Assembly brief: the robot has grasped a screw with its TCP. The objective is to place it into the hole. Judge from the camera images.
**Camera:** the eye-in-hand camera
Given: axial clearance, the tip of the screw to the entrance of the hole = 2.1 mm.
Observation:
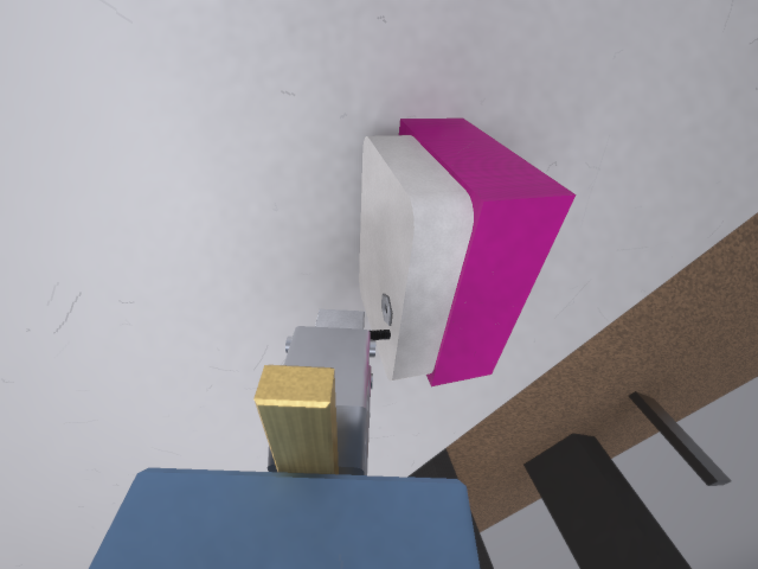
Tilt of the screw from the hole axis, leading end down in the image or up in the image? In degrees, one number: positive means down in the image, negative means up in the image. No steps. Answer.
6
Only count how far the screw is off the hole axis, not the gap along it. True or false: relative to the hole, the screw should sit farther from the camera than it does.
True
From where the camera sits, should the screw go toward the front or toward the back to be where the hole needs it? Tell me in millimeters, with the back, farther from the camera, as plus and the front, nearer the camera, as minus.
+9 mm
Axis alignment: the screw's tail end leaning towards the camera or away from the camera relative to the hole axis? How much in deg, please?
Can't tell exactly from this view: somewhere between 16 degrees towards and 14 degrees away. A closer look or another angle would help.
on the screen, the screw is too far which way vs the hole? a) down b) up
a
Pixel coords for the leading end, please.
(389,334)
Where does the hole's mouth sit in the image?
(385,309)
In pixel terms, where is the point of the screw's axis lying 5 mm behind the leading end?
(376,335)
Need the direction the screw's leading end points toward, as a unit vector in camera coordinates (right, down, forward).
[0.95, -0.01, 0.31]
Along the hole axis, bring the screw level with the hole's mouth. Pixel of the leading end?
(394,333)
